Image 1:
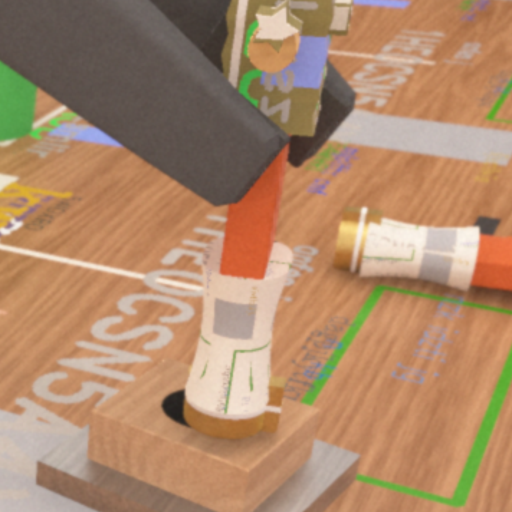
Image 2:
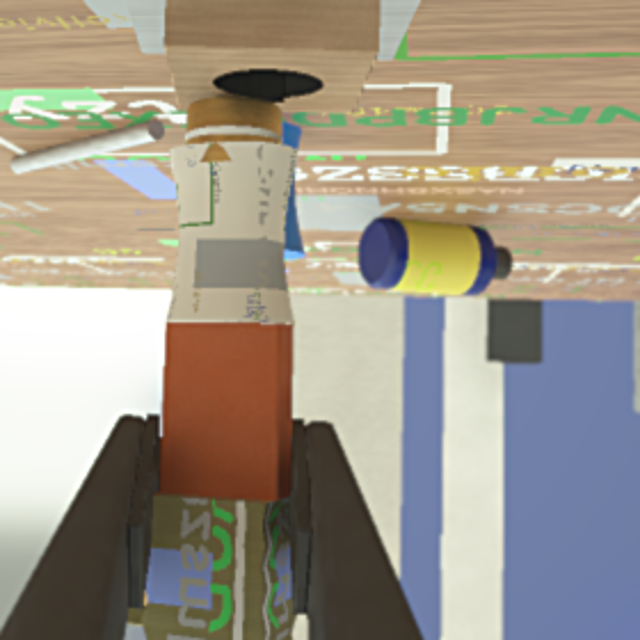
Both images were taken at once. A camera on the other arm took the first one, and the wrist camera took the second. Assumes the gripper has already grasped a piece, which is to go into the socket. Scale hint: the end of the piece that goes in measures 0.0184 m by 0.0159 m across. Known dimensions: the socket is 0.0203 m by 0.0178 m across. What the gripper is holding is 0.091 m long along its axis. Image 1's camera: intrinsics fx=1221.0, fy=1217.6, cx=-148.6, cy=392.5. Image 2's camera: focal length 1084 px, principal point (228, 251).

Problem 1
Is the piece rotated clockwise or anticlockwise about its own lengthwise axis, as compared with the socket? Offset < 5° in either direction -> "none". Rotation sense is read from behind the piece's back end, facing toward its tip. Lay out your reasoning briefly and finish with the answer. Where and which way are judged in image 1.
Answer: Across its tip, its midline runs from (179, 412) to (268, 427)
Matched to the socket, that would run from (184, 405) to (263, 434)
So it's rolled about 21° anticlockwise
So: Anticlockwise

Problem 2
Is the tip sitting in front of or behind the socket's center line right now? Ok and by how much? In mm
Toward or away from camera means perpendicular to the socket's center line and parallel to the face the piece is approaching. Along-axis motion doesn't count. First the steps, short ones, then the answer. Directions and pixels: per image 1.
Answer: Image 1: tip at (223, 419), socket at (204, 408)
Image 2: tip at (234, 108), socket at (268, 84)
Let g be the gap along the axis, d the offset away from image 1's camera, and s the offset to the right in image 1
s ≈ 3.9 mm
In image 1 it looks -1.8 mm out along the axis: 0.87 g + 0.49 d = -1.8
In image 2 it looks -5.5 mm across the axis (right is positive): 0.91 d + 0.41 s = -5.5
Solving: g = 2.3 mm, d = -7.8 mm
So: In front, 7.8 mm
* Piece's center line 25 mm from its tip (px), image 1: (239, 308)
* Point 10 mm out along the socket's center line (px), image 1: (210, 366)
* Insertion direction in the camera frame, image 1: [0.03, 0.87, 0.49]
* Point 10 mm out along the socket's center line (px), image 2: (266, 145)
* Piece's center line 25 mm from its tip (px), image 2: (230, 258)
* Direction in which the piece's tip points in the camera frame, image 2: [0.03, -0.99, 0.11]
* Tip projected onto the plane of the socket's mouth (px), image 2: (234, 94)
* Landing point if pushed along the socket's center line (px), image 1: (222, 429)
